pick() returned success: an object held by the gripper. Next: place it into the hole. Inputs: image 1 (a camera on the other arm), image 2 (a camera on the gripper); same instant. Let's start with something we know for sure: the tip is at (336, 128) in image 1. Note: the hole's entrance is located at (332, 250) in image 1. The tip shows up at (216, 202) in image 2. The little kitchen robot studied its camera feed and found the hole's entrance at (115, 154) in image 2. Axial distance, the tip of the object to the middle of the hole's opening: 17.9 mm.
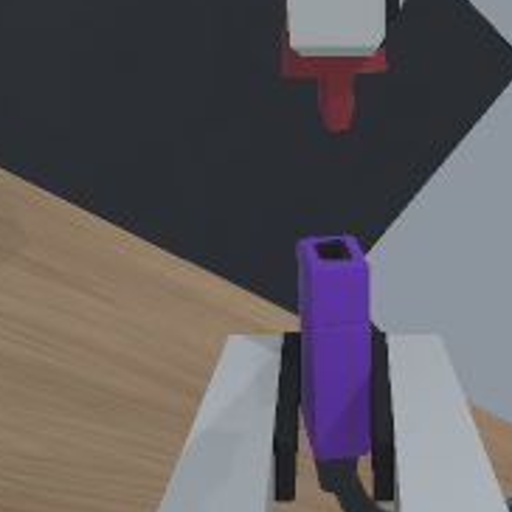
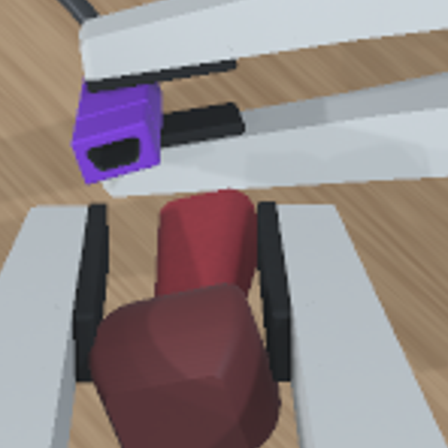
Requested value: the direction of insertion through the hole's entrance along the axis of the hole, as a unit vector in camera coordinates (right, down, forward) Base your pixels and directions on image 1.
[0.02, 0.99, 0.16]

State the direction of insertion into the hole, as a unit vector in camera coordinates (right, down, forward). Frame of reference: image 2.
[0.00, -0.29, 0.96]

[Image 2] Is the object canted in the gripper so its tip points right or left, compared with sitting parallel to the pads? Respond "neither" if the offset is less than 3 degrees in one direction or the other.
right

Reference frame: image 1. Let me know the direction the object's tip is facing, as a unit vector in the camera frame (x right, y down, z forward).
[0.06, 1.00, 0.04]

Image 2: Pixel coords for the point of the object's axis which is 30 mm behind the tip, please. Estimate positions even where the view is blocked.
(187, 364)

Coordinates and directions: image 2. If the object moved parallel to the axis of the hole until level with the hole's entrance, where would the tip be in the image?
(212, 137)

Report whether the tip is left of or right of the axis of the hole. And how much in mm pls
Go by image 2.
right, 13.4 mm

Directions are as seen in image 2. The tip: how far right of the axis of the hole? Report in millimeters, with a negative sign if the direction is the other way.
13.4

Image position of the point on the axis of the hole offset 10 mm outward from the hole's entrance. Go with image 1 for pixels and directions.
(330, 168)

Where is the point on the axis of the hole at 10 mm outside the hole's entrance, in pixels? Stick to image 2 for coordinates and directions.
(111, 190)

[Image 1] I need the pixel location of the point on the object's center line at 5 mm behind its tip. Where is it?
(333, 80)

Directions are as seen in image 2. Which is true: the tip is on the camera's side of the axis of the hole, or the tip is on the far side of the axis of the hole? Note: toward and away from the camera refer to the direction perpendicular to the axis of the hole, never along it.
camera's side

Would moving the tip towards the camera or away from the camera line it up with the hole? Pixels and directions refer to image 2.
away

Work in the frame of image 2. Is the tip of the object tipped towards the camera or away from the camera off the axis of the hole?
towards

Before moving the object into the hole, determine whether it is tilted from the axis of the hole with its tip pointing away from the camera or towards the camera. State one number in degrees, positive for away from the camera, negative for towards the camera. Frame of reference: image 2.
-3.6

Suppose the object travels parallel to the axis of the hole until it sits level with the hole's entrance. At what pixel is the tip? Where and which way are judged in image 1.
(340, 292)

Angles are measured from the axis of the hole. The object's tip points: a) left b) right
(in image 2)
b

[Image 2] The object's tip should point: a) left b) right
a

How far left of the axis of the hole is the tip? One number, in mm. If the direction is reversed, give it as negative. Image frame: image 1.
-0.8

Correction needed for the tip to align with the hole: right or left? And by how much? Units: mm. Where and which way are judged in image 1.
left, 0.8 mm
